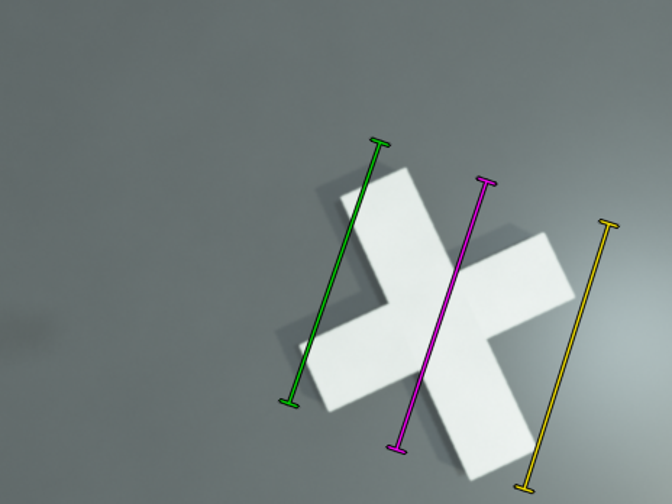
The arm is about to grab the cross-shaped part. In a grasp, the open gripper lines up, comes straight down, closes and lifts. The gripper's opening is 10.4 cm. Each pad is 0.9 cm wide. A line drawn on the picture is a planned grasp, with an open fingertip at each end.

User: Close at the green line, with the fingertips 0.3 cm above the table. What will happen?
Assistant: It slips out as the fingers close.
